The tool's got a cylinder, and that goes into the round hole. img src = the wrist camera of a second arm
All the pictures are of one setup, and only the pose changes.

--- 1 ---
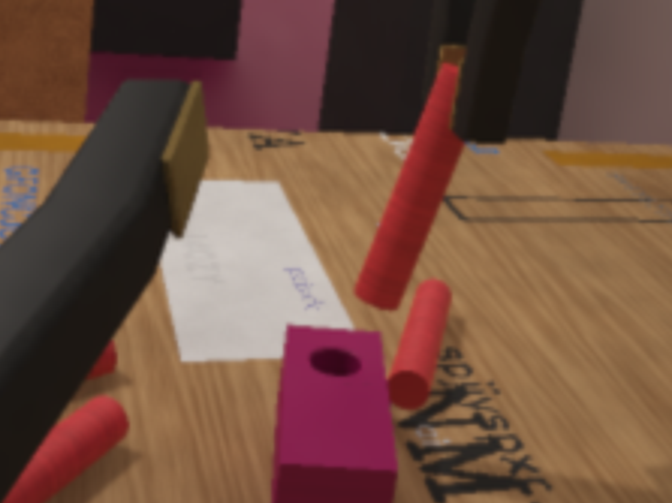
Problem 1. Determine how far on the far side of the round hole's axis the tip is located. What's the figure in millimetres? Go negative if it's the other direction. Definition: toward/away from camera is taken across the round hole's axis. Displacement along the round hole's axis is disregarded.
+2

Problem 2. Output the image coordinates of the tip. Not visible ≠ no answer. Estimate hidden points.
(376, 298)

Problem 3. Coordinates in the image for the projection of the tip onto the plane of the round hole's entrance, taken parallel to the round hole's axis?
(367, 360)

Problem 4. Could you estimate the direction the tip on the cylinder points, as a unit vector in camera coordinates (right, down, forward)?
[-0.36, 0.92, 0.17]

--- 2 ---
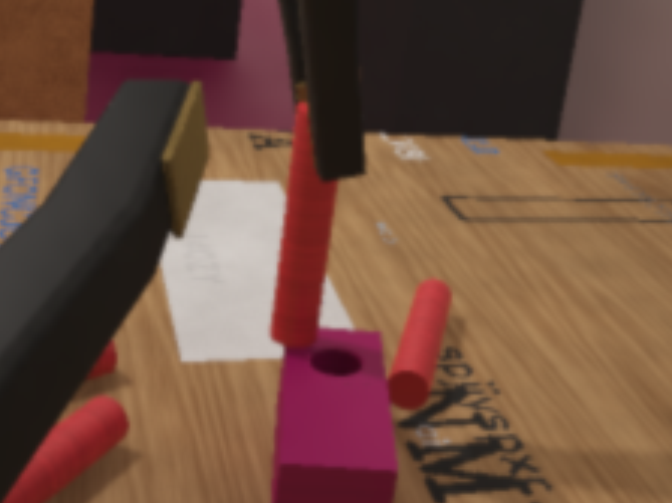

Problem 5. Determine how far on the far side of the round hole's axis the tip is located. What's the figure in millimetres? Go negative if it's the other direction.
+6

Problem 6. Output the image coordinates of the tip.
(293, 335)

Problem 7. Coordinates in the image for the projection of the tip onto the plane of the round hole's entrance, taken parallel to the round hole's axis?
(292, 343)

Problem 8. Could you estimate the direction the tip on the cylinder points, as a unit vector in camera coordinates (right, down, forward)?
[-0.14, 0.96, 0.25]

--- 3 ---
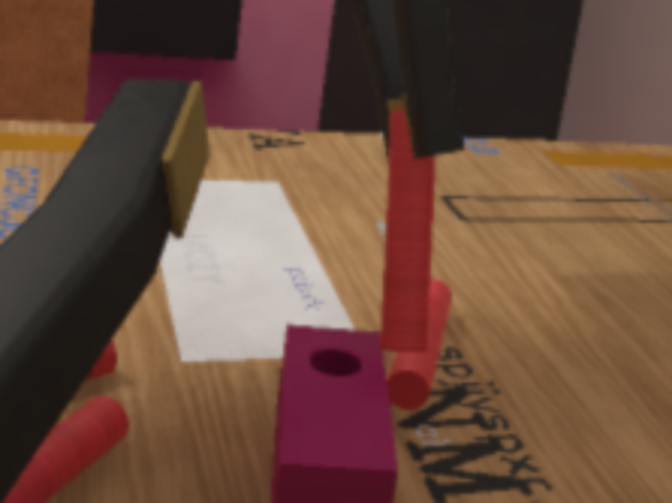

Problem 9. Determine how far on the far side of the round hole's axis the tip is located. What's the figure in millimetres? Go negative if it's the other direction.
+4

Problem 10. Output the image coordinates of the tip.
(403, 350)

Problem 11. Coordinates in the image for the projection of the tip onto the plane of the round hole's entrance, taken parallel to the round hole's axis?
(401, 361)

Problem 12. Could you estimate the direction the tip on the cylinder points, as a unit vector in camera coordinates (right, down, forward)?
[-0.04, 0.98, -0.17]

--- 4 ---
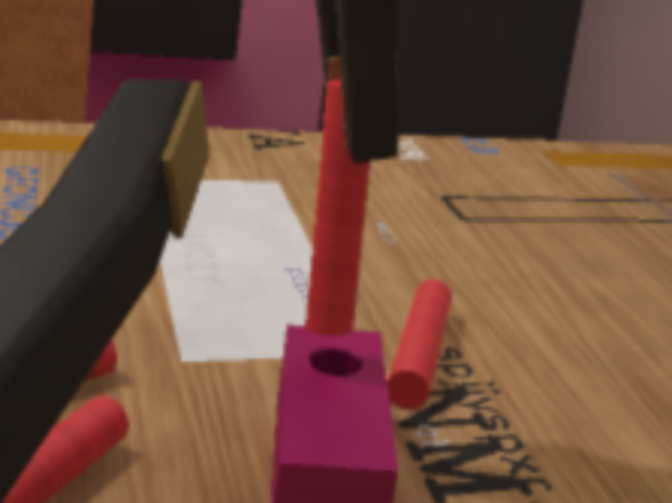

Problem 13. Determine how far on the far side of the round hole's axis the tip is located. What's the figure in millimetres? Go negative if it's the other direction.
-1

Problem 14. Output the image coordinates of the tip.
(329, 326)

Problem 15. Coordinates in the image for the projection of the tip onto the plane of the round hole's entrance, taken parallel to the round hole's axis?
(324, 360)

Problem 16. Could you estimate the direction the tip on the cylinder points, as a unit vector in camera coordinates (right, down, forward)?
[-0.10, 0.99, 0.12]

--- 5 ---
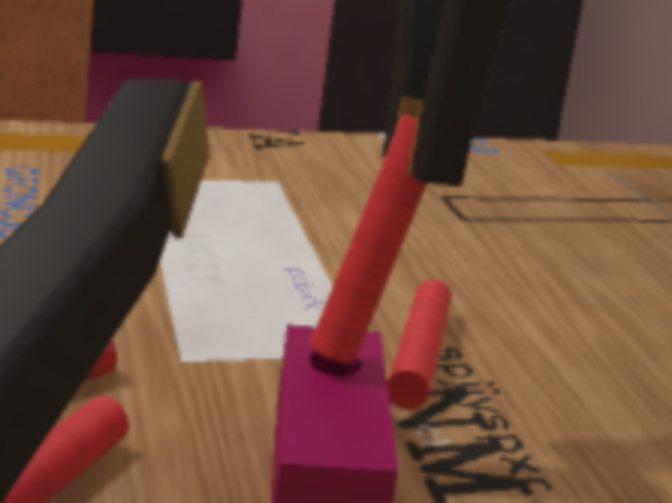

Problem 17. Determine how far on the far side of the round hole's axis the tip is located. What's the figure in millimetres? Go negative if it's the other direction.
-3

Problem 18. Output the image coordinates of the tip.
(332, 351)

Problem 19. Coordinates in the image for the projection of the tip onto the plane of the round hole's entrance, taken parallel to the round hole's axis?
(330, 366)

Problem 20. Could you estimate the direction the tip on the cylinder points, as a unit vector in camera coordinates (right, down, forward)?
[-0.38, 0.93, -0.01]

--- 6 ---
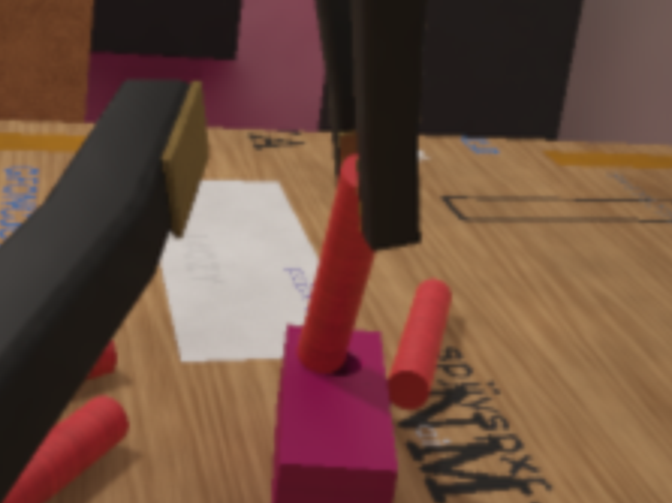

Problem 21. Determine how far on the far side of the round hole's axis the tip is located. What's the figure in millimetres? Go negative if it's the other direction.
-1

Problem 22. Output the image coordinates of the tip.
(321, 353)

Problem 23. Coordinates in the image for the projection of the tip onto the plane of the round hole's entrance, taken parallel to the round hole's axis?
(320, 361)

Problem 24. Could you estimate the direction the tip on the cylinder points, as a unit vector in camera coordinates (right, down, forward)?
[-0.23, 0.79, 0.57]

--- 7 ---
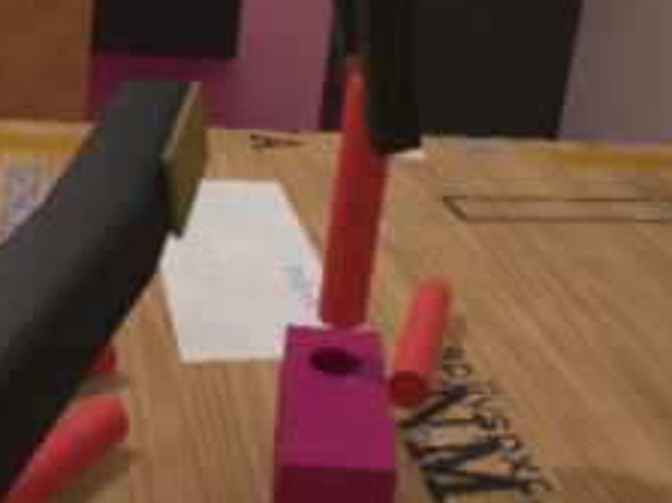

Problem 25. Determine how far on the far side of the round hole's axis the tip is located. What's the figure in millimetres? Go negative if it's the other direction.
0

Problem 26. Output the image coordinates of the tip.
(341, 317)

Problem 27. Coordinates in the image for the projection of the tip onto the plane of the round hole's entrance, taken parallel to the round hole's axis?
(335, 360)

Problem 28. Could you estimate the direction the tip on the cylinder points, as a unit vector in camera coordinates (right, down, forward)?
[-0.15, 0.96, 0.25]

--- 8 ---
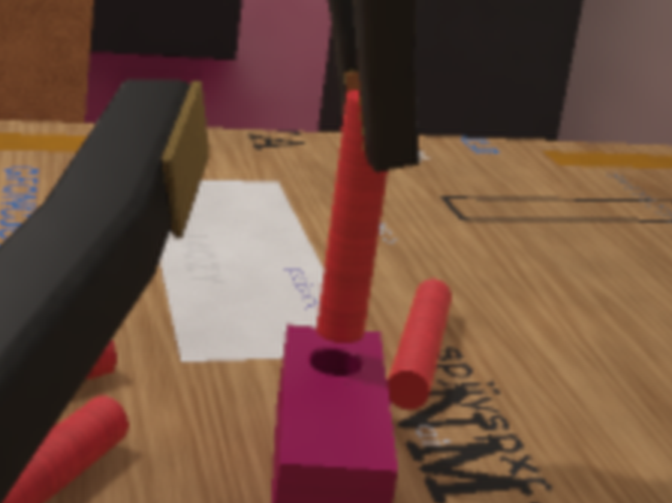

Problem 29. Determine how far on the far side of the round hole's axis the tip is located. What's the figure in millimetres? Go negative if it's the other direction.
0

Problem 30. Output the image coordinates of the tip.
(340, 331)

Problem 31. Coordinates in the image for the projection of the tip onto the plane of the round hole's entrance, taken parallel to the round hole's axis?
(335, 361)

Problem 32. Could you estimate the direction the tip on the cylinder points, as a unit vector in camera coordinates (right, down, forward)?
[-0.14, 0.96, 0.25]
